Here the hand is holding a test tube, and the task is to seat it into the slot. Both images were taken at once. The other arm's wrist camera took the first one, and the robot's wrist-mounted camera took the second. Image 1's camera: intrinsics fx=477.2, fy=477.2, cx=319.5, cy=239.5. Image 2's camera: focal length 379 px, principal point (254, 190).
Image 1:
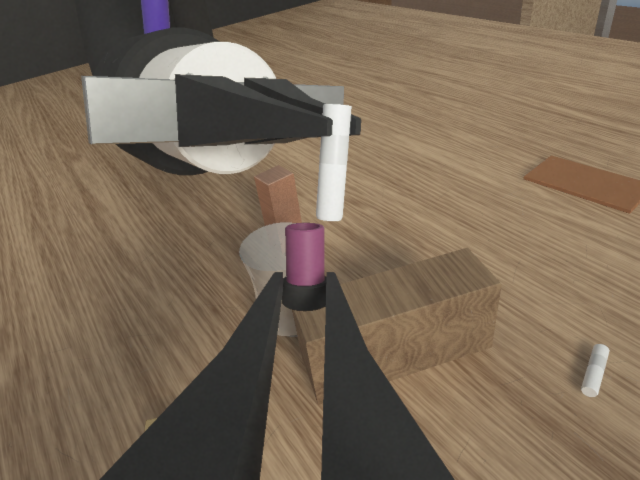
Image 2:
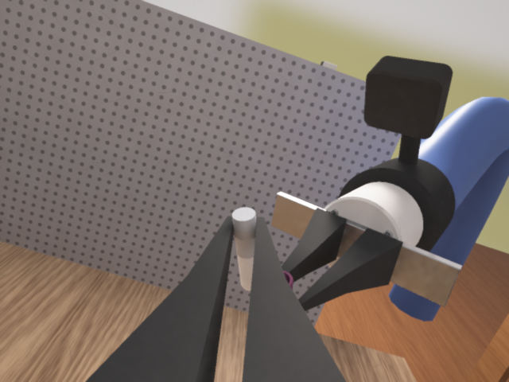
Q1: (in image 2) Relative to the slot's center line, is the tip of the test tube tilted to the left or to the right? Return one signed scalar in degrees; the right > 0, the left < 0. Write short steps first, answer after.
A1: Tip at (251, 283)
30 mm back along its center line: (244, 223)
If it were straight, that would be at (251, 225)
The difference has a component of 6.3 px to the left
At about 2.77 px/mm, that's 6.3 / 2.77 = 2.3 mm
Its tail end leans asin(2.3 / 30) = 4° that way, so its tip points to the right
Answer: 4
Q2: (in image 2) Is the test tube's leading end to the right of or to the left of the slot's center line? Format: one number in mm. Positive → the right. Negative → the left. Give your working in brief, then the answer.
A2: Tip at (251, 283), slot at (279, 279)
Gap along the axis ≈ 0.4 mm
Pushed straight in, it lands at (251, 284)
Its miss has a component of 27.5 px to the left
Scale that way ≈ 2.46 px/mm
Offset = 27.5 / 2.46 = 11.2 mm
Answer: -11.2
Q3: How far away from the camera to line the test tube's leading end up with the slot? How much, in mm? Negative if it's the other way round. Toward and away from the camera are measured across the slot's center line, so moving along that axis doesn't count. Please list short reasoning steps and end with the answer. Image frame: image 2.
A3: Image 2: tip at (251, 283), slot at (279, 279)
Image 1: tip at (328, 218), slot at (304, 226)
Let g be the gap along the axis, d the offset away from image 2's camera, and s the offset to the right in image 2
s ≈ -11.2 mm
In image 2 it looks -2.6 mm out along the axis: 0.69 g + 0.72 d + 0.04 s = -2.6
In image 1 it looks 2.2 mm out along the axis: 0.98 g - 0.18 d - 0.11 s = 2.2
Solving: g = 0.4 mm, d = -3.3 mm
Answer: 3.3
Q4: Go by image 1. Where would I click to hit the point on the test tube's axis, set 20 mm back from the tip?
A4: (333, 154)
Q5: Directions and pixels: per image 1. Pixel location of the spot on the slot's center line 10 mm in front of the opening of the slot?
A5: (304, 192)
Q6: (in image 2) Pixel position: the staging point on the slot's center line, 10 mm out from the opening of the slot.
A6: (279, 261)
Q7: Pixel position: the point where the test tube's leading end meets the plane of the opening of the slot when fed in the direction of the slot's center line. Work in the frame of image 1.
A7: (328, 220)
